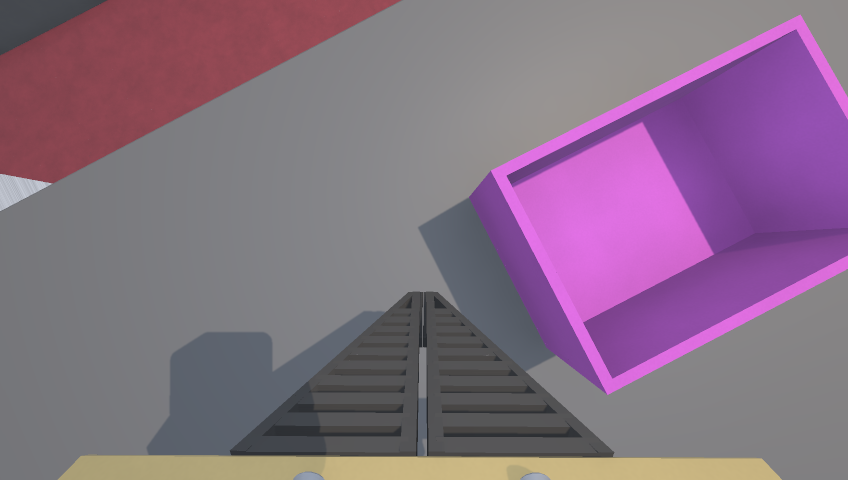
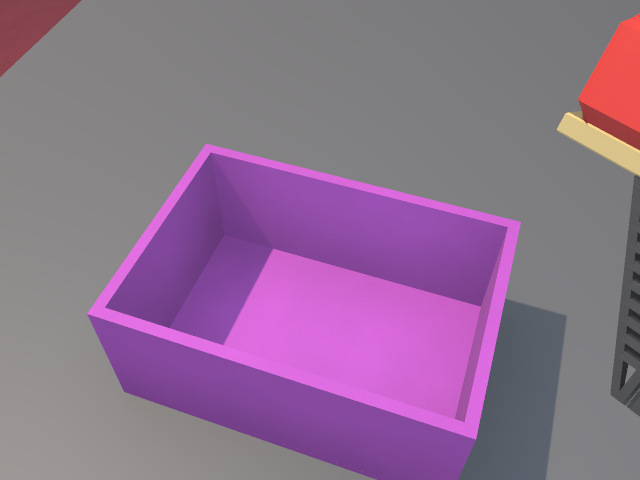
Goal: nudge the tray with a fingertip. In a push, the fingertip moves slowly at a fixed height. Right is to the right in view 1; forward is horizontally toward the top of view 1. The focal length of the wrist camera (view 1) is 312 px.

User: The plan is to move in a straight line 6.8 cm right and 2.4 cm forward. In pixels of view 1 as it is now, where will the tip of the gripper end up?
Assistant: [611, 228]

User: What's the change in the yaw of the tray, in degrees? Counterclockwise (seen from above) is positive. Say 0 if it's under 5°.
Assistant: 0

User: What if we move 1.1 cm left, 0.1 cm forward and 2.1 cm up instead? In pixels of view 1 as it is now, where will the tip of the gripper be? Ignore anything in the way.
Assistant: [386, 301]

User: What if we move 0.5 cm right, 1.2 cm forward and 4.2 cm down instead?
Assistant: [432, 260]
